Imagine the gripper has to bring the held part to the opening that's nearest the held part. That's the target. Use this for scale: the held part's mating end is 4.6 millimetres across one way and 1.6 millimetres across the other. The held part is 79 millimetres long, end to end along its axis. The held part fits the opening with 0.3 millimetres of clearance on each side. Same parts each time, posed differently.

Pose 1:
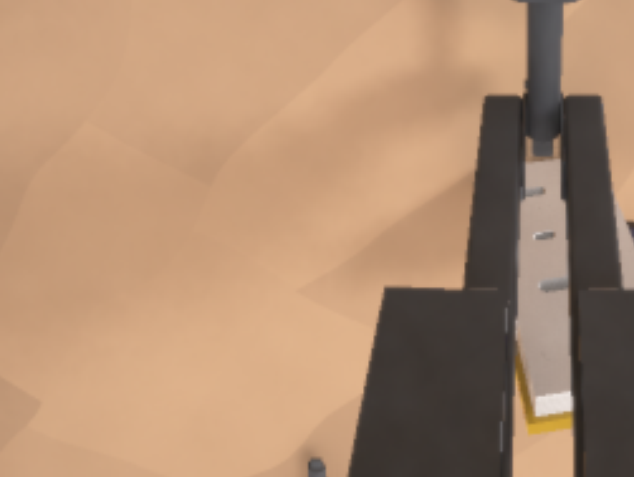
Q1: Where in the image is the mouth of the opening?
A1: (544,235)

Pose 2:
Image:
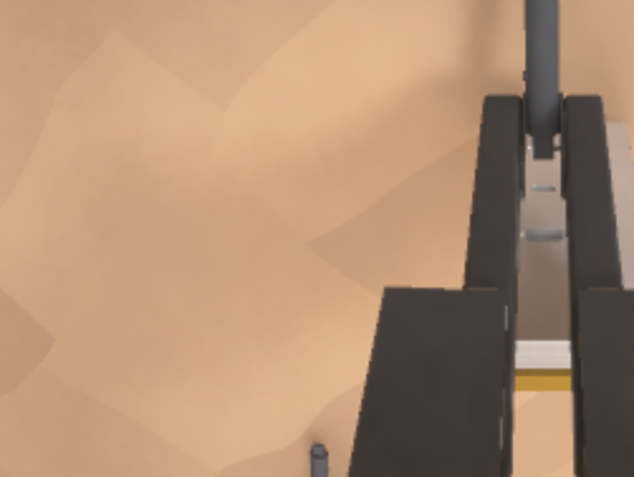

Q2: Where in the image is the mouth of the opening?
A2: (544,188)

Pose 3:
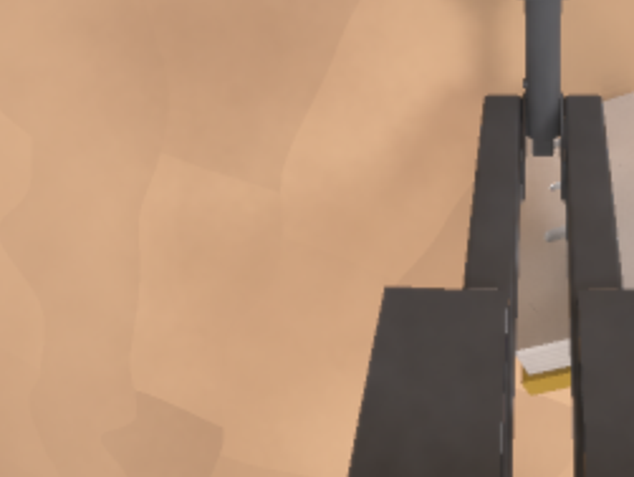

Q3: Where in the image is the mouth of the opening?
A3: (561,184)

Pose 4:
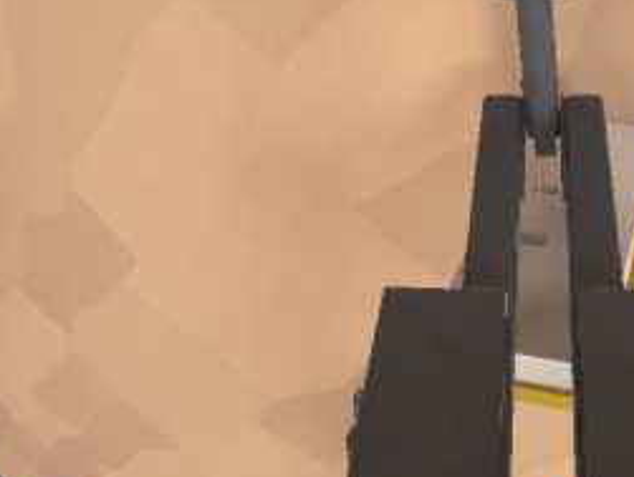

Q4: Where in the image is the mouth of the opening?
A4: (546,189)

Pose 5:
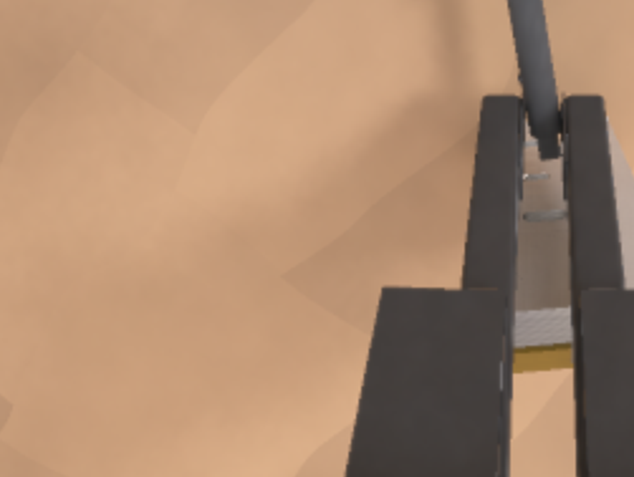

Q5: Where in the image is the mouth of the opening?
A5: (536,176)

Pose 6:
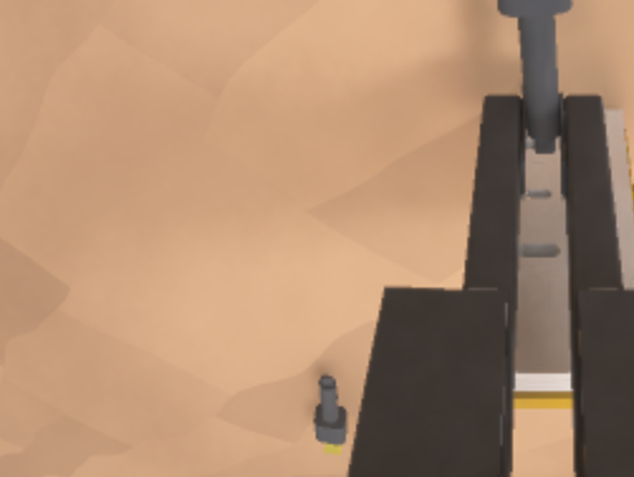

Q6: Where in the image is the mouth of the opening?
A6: (538,193)
